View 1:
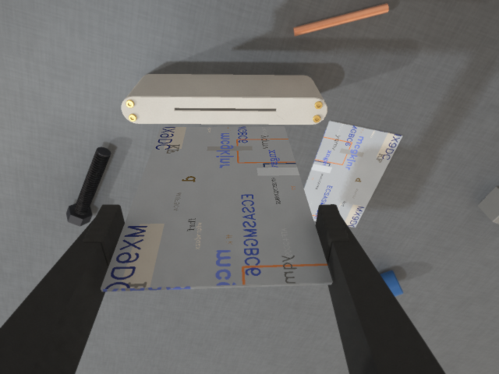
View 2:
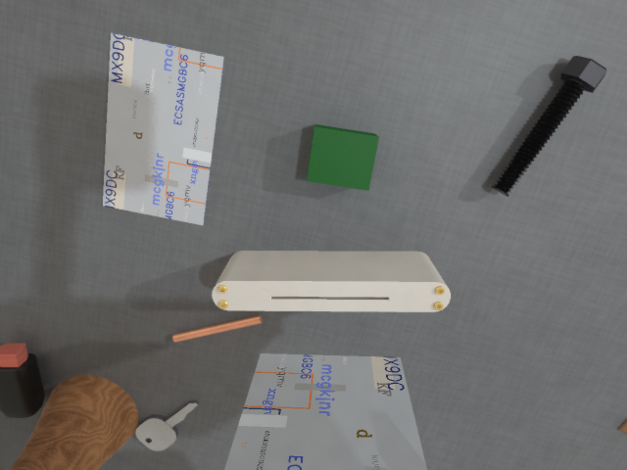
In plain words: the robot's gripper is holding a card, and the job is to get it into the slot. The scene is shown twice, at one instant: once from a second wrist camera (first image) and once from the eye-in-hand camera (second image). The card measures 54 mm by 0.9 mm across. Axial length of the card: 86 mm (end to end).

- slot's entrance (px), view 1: (225, 109)
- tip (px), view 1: (222, 127)
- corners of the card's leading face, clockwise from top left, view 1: (163, 127), (281, 126), (281, 127), (163, 128)
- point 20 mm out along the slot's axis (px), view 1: (224, 125)
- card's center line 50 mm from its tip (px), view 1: (221, 195)
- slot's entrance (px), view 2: (329, 298)
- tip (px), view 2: (329, 356)
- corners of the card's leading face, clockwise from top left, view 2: (264, 353), (396, 356), (396, 358), (264, 355)
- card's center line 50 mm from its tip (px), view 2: (326, 457)
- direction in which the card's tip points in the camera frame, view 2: [0.06, -0.30, 0.95]
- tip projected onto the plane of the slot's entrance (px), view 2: (328, 310)
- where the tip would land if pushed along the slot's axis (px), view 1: (226, 98)
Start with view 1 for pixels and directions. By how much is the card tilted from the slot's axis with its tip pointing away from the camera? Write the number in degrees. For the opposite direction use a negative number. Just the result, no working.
-1
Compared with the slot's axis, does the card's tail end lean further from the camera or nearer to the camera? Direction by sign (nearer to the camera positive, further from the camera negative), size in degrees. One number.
-1
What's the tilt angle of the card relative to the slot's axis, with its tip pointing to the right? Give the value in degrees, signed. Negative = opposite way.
-2
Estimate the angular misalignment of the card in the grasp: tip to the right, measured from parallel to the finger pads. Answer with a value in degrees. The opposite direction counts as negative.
-2
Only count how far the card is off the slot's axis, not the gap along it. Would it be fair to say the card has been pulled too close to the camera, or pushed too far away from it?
pulled
